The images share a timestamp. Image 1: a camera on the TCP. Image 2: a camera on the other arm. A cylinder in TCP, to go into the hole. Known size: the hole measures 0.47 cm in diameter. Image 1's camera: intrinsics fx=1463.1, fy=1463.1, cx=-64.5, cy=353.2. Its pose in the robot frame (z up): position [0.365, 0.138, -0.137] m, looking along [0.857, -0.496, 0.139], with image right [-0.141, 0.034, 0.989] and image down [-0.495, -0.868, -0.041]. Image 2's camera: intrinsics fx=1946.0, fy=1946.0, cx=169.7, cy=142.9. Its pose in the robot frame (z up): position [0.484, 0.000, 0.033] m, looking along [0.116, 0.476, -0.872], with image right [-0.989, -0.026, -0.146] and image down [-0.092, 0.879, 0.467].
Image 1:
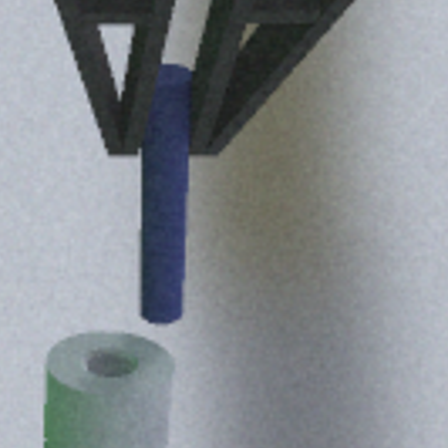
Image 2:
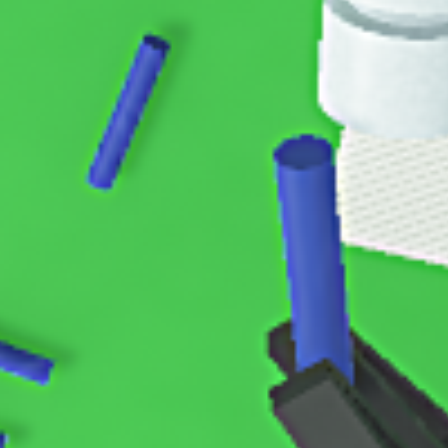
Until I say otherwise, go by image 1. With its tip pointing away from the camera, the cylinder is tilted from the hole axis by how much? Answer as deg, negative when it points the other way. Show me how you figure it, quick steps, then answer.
Tip at x=161, y=311
20 mm back along its center line: x=165, y=139
If it were straight, that would be at x=175, y=125
The difference has a component of 11.7 px towards the camera
At about 3.93 px/mm, that's 11.7 / 3.93 = 3.0 mm
Its rear end leans asin(3.0 / 20) = 9° that way, so its tip points away from the camera
Answer: 9

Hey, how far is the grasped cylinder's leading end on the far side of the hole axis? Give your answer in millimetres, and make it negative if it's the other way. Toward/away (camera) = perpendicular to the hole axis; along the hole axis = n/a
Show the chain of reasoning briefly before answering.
Image 1: tip at x=161, y=311, hole at x=110, y=362
Image 2: tip at x=303, y=152, hole at x=400, y=97
Let g be the gap along the axis, d the offset away from image 1's camera, and s the offset to the right in image 1
s ≈ 4.7 mm
In image 1 it looks 5.4 mm out along the axis: 0.86 g + 0.5 d - 0.01 s = 5.4
In image 2 it looks -6.7 mm across the axis (right is positive): -0.96 d + 0.29 s = -6.7
Solving: g = 1.5 mm, d = 8.4 mm
Answer: 8.4
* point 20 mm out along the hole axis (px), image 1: x=121, y=172
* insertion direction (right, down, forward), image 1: [0.01, 0.87, 0.50]
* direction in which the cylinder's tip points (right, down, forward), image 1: [0.07, 0.78, 0.62]
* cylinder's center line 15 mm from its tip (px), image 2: x=319, y=308
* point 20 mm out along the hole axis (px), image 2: x=380, y=312
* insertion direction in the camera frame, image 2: [0.02, -0.86, -0.51]
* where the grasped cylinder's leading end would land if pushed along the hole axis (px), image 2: x=304, y=135
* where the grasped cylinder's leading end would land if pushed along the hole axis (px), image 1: x=160, y=324

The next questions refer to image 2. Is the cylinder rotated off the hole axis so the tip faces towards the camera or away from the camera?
towards

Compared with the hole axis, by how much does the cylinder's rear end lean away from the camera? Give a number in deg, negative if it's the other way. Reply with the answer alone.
5
